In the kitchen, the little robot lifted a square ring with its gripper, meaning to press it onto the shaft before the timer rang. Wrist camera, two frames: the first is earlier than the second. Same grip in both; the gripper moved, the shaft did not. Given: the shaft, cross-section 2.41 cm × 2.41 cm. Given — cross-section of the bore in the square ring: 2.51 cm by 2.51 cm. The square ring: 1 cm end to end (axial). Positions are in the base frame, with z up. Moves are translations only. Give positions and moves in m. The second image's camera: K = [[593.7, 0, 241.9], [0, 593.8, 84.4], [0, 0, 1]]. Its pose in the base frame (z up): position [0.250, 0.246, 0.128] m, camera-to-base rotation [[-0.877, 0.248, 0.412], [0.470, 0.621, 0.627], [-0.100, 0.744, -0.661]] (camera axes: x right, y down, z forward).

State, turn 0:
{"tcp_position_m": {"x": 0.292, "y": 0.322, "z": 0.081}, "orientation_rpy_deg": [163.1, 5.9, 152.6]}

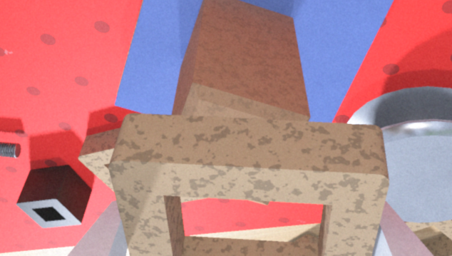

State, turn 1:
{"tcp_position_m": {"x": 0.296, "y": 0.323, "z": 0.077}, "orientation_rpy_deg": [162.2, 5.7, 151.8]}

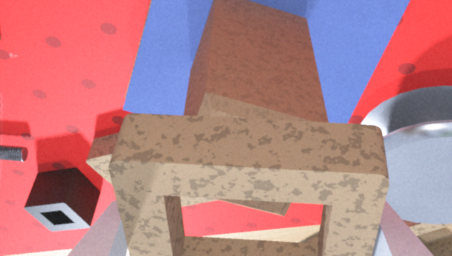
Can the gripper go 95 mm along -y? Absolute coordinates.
{"x": 0.296, "y": 0.228, "z": 0.077}
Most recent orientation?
[162.2, 5.7, 151.8]
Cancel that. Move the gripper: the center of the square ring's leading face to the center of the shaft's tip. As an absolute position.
{"x": 0.299, "y": 0.326, "z": 0.067}
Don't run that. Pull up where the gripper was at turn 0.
{"x": 0.292, "y": 0.322, "z": 0.081}
